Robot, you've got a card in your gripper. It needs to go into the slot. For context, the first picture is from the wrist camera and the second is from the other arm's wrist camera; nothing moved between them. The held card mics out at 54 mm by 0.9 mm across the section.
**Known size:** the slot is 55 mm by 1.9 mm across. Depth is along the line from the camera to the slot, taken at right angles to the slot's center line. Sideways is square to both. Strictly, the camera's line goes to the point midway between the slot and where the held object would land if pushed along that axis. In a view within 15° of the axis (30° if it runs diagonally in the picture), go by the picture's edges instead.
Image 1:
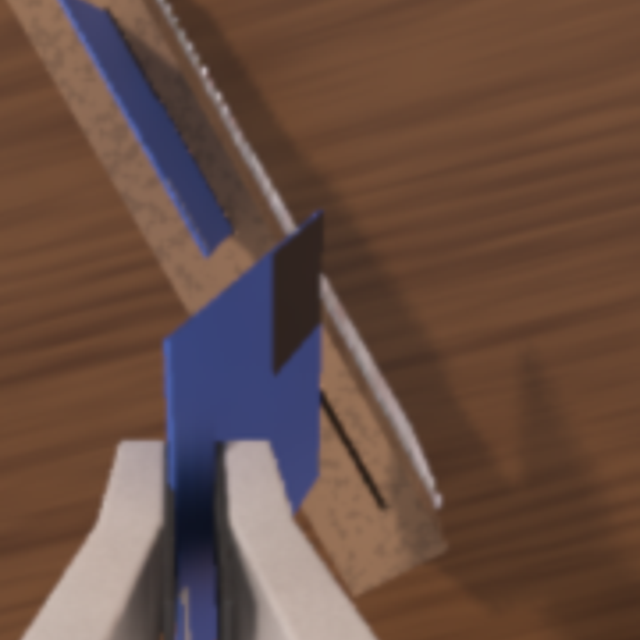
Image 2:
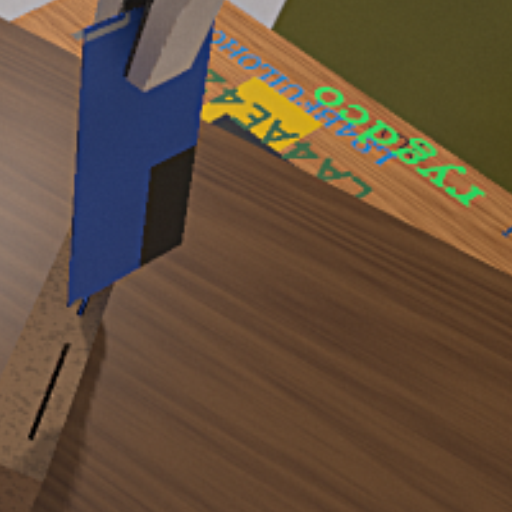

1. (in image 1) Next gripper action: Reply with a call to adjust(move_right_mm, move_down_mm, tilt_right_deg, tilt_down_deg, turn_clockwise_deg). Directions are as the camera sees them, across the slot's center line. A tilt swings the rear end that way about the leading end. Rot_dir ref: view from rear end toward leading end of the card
adjust(2.7, 21.5, 13, -7, -30)
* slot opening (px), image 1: (329, 411)
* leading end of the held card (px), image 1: (319, 348)
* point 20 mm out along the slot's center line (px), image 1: (329, 431)
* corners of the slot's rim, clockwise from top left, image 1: (268, 312), (276, 308), (387, 506), (380, 510)
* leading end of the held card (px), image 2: (126, 274)
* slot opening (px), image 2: (50, 388)
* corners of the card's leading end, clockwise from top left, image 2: (70, 305), (177, 245), (179, 246), (72, 306)
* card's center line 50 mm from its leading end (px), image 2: (141, 128)
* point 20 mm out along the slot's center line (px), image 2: (68, 345)
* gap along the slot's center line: 0.0399 m
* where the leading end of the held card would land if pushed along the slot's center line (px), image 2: (87, 363)
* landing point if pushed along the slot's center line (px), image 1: (321, 318)
